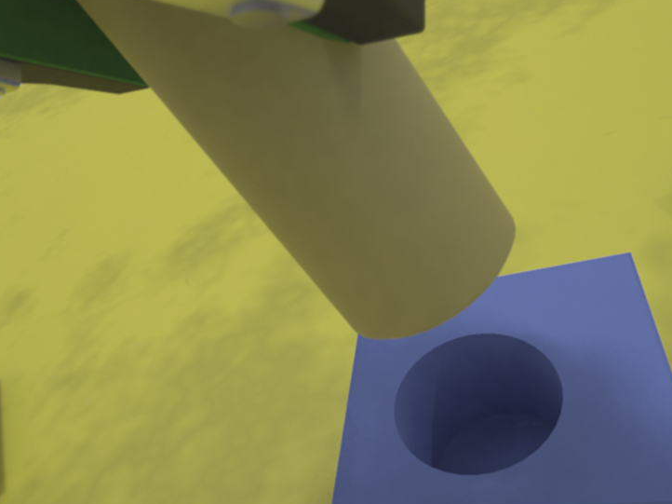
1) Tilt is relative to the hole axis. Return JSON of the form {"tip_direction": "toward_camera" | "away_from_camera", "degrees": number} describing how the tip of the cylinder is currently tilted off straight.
{"tip_direction": "toward_camera", "degrees": 10.4}
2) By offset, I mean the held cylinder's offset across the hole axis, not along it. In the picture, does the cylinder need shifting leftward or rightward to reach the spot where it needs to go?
It needs shifting leftward.
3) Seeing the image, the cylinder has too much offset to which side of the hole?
The right
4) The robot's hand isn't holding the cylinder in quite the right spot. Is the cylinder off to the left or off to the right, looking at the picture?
It's off to the right.
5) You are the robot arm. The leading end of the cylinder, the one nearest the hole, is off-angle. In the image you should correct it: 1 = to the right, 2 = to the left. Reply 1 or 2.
2
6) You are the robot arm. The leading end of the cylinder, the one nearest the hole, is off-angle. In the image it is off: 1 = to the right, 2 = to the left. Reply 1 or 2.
1
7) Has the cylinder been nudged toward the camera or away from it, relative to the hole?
Away from it
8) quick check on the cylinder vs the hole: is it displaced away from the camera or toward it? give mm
away from the camera, 0.9 mm
